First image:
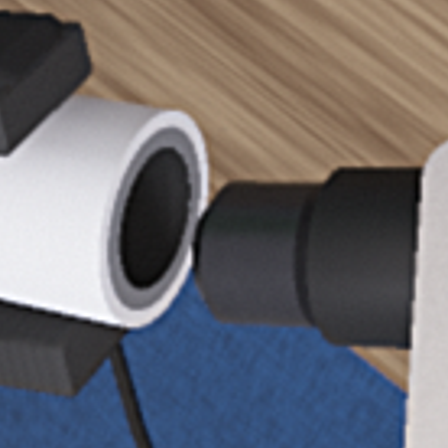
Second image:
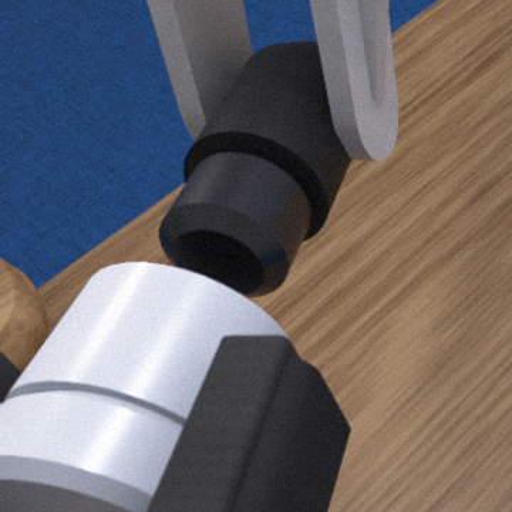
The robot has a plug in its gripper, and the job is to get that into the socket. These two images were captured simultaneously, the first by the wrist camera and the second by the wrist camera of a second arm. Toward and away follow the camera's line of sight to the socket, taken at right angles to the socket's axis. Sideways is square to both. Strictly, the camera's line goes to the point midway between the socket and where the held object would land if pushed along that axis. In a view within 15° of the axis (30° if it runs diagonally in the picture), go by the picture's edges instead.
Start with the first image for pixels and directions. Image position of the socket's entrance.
x=155, y=217
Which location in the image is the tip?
x=213, y=250
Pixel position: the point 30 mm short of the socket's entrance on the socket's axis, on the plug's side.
x=423, y=271
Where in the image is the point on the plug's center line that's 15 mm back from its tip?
x=351, y=255
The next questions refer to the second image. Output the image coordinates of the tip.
x=218, y=264
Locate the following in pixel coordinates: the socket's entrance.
x=195, y=334
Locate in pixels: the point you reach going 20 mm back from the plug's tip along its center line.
x=271, y=164
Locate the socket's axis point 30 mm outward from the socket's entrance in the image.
x=295, y=161
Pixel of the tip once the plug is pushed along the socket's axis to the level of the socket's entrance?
x=186, y=317
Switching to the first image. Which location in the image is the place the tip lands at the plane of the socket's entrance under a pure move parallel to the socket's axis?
x=143, y=236
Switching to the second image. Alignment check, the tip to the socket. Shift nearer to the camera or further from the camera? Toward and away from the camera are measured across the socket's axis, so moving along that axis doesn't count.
Further
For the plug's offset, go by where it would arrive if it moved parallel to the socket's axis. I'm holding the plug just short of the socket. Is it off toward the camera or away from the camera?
It's off toward the camera.
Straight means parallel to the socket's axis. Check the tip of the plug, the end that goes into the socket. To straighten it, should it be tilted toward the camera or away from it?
Away from it
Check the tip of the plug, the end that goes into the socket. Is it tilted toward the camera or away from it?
Toward the camera
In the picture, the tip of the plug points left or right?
right
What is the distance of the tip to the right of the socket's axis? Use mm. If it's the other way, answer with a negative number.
-1
